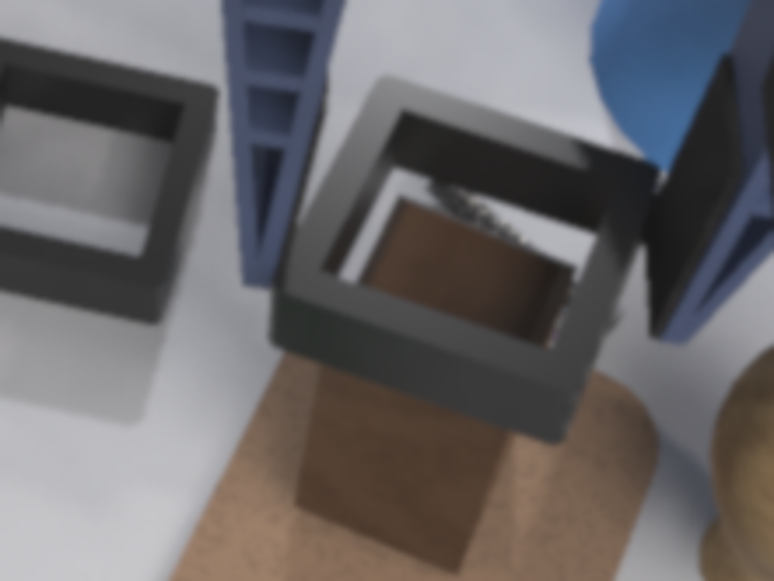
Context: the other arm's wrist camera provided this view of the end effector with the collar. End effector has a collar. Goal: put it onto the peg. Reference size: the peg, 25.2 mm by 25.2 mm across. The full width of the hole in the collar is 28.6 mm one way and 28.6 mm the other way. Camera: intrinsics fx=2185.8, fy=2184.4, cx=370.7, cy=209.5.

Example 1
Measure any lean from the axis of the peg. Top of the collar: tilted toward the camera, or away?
Away
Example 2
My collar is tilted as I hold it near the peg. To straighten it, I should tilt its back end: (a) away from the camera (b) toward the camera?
b
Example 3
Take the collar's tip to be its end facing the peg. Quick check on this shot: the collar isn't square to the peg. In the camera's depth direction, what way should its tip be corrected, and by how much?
Away from the camera, 6°
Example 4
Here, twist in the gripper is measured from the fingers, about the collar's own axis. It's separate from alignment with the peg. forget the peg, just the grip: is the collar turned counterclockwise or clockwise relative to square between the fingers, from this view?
clockwise
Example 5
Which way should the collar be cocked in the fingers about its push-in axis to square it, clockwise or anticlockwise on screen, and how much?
anticlockwise, 19°
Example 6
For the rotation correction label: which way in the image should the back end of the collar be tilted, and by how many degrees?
Right, 4°
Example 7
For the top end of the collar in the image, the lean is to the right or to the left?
left
